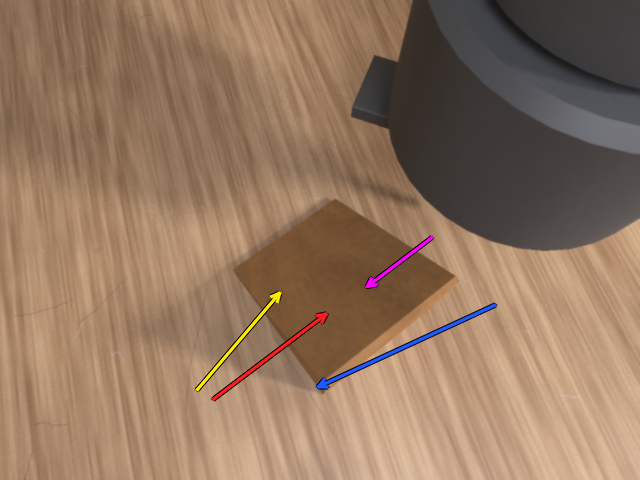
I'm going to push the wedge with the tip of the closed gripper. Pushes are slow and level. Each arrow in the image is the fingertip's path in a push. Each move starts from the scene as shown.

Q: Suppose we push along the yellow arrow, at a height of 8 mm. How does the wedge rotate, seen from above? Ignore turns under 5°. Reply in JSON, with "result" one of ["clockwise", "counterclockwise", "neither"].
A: {"result": "clockwise"}

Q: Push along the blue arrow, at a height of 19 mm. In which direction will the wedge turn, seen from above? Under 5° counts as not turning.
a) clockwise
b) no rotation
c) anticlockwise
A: a
